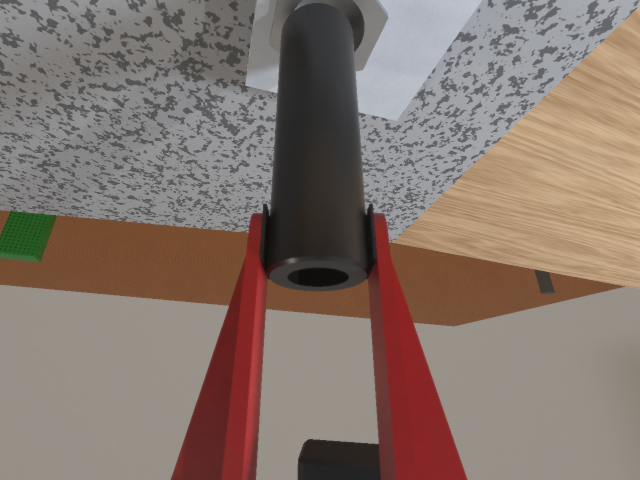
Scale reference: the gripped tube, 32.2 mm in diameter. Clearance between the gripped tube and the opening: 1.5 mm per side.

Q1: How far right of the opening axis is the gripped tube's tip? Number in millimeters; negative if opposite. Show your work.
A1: Tip at (317, 40), opening at (326, 31)
Gap along the axis ≈ 9.4 mm
Pushed straight in, it lands at (317, 26)
Its miss has a component of 9.6 px left
Scale that way ≈ 2.16 px/mm
Offset = 9.6 / 2.16 = 4.4 mm
Answer: -4.4

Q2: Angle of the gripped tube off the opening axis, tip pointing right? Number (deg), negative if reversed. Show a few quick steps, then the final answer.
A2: Tip at (317, 40)
50 mm back along its center line: (317, 126)
If it were straight, that would be at (317, 126)
The difference has a component of 0.0 px right
At about 2.59 px/mm, that's 0.0 / 2.59 = 0.0 mm
Its tail end leans asin(0.0 / 50) = 0° that way
Answer: 0

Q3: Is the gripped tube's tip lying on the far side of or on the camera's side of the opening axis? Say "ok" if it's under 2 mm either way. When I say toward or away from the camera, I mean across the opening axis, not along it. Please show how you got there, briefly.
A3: Tip at (317, 40), opening at (326, 31)
Gap along the axis ≈ 9.4 mm
Pushed straight in, it lands at (317, 26)
Its miss has a component of 5.5 px towards the camera
Scale that way ≈ 2.1 px/mm
Offset = 5.5 / 2.1 = 2.6 mm
Answer: Camera's side

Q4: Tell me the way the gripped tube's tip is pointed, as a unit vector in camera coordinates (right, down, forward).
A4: [0.00, -0.91, 0.42]

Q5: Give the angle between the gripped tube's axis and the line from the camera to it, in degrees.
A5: 35°

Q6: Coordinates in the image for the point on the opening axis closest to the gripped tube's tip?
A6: (326, 45)
